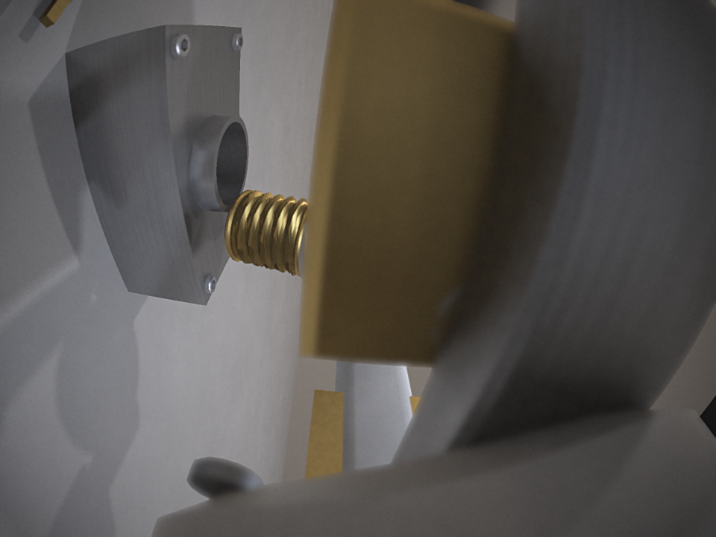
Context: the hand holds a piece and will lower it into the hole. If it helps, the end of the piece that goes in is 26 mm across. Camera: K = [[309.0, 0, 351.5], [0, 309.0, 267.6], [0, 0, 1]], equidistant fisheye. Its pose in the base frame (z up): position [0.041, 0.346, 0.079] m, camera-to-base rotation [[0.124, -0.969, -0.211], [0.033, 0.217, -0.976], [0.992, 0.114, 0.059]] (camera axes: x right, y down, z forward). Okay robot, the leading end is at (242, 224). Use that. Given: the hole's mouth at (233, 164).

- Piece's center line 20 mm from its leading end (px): (294, 236)
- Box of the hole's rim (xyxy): [216, 122, 246, 205]
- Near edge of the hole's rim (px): (217, 158)
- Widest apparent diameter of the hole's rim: 84 px
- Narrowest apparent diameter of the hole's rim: 30 px
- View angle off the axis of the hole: 69.5°
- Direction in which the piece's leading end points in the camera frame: [-0.97, -0.22, 0.10]
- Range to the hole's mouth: 10.3 cm
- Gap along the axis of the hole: 2.4 mm
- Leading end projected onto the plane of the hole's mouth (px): (235, 224)
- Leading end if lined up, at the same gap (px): (240, 164)
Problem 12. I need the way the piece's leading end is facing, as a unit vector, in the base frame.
[0.08, -0.17, -0.98]
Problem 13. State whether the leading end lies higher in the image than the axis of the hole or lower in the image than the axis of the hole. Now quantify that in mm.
Lower, 20.2 mm
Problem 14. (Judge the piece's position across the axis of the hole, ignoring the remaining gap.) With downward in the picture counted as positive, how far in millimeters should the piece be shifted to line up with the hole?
-20.2 mm
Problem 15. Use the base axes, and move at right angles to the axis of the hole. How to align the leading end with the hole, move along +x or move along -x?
+x
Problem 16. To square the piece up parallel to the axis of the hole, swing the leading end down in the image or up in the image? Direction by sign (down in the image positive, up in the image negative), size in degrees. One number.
4.6
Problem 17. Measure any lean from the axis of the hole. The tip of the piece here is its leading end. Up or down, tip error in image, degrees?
Up 4.6°
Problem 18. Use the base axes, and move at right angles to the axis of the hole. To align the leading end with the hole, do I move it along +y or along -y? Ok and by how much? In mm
+y, 8.4 mm
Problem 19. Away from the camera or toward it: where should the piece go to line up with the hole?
Toward it
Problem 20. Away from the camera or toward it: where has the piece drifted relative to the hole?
Away from it
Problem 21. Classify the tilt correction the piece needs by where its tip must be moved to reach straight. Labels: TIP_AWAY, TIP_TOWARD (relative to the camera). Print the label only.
TIP_TOWARD
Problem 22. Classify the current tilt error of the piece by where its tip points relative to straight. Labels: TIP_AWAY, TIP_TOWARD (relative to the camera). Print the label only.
TIP_AWAY
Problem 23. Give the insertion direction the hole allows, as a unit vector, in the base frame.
[0.00, 0.00, -1.00]
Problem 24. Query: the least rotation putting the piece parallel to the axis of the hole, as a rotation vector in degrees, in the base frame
[10, 4, 0]
